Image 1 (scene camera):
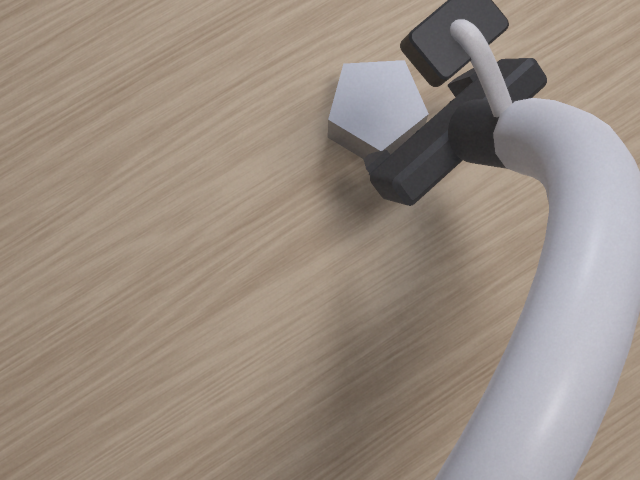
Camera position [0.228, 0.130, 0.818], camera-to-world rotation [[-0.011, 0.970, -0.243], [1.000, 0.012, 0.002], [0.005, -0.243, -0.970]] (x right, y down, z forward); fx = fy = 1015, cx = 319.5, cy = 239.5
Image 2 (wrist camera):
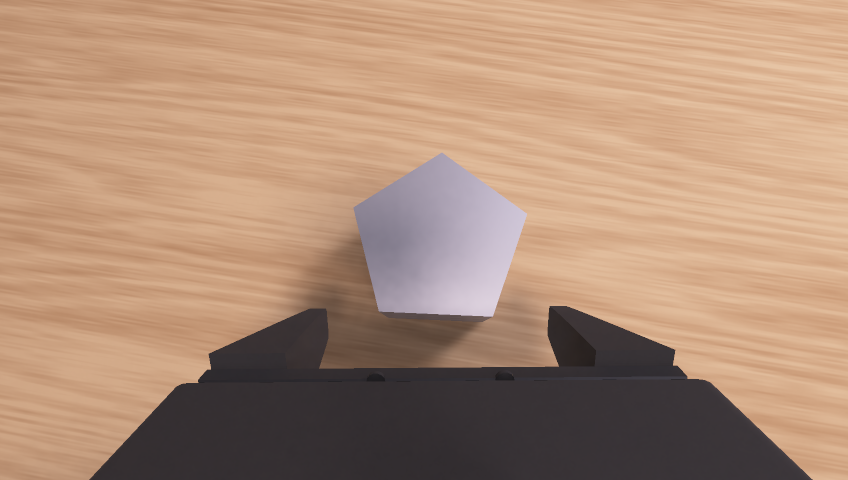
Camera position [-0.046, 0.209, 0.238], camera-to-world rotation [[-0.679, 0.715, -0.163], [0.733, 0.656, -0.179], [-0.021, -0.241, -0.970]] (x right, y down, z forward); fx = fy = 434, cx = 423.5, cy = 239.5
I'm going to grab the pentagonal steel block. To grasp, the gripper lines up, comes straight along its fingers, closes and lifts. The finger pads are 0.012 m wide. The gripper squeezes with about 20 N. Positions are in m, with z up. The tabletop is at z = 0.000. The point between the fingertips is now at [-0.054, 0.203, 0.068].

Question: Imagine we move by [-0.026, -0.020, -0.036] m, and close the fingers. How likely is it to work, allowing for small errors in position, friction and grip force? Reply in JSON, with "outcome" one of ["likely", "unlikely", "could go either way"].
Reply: {"outcome": "could go either way"}

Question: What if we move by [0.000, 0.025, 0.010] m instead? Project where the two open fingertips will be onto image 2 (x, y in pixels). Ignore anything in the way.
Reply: [369, 369] and [610, 367]
